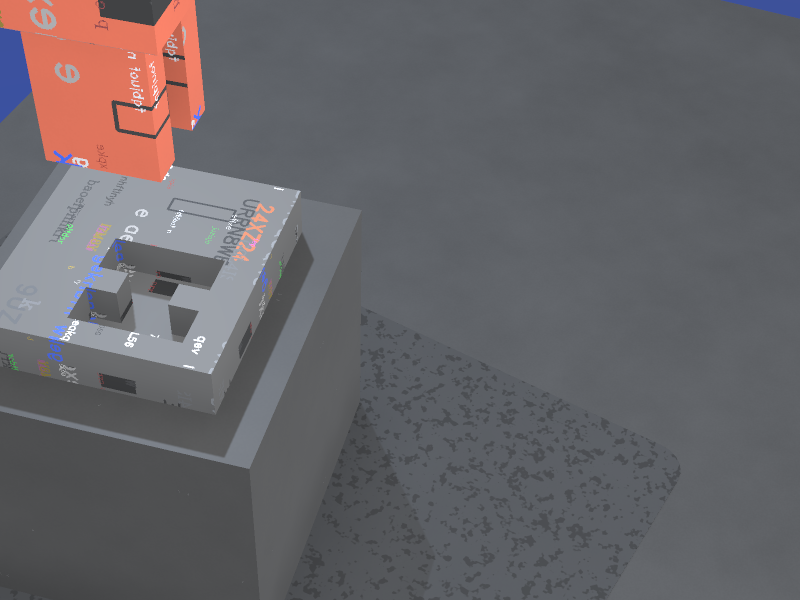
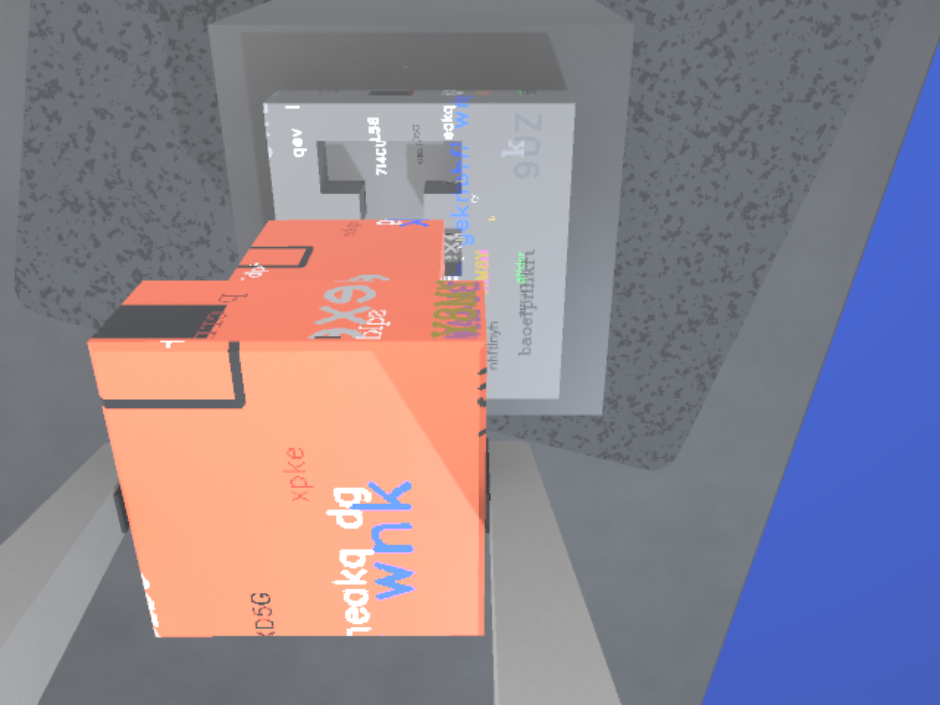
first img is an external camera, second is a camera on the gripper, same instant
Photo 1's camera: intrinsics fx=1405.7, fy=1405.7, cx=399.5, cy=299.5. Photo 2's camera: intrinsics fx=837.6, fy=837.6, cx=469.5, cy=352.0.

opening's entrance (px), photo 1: (147, 288)
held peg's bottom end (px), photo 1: (127, 134)
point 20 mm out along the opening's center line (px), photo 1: (142, 248)
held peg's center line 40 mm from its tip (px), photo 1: (112, 30)
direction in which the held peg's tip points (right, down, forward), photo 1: [-0.02, 0.71, 0.71]
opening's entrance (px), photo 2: (391, 211)
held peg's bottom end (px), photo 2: (361, 300)
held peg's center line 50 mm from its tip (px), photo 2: (330, 410)
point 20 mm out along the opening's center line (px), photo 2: (386, 232)
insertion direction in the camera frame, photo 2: [0.00, -0.45, 0.89]
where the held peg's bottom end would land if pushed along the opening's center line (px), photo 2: (388, 207)
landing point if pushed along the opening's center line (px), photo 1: (149, 291)
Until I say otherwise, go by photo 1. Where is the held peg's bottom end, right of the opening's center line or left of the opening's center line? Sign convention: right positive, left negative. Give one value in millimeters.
0.4
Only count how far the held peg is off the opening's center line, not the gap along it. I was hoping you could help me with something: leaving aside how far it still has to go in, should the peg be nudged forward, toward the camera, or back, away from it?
back
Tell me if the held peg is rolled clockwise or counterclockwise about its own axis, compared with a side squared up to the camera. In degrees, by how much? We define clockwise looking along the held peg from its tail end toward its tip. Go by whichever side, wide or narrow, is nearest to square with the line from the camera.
clockwise, 28°
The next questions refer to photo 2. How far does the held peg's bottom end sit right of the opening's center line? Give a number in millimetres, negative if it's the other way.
-1.4
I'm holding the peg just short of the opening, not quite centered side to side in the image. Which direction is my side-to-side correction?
Rightward.
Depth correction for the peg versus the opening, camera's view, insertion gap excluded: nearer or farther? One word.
farther
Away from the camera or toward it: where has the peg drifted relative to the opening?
Toward it
